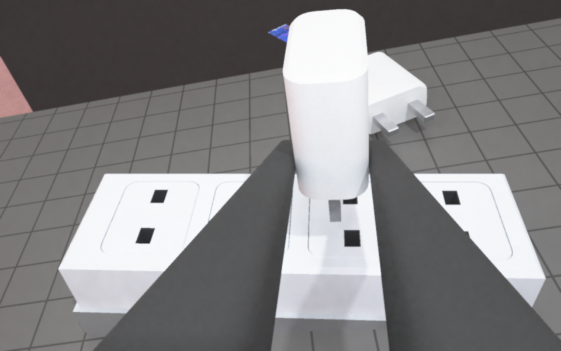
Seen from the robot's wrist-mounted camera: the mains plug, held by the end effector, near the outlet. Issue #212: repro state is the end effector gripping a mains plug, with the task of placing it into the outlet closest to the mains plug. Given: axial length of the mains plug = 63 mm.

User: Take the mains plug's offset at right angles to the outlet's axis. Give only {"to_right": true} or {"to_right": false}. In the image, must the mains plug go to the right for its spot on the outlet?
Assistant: {"to_right": true}
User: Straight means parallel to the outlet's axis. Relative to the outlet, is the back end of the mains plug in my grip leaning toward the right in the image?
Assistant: No
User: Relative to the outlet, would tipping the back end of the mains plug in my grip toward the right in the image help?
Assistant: Yes
